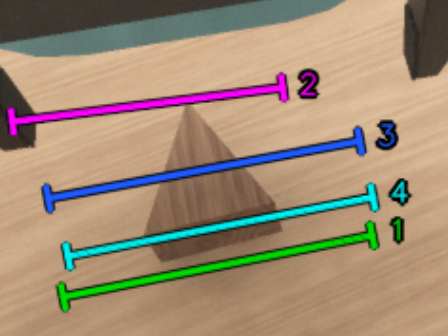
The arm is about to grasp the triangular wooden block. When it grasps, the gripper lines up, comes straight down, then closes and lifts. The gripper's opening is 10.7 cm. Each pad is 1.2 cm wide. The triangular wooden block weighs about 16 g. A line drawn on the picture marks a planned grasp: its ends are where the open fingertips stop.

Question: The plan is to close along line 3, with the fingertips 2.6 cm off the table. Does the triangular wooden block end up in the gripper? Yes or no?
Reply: No
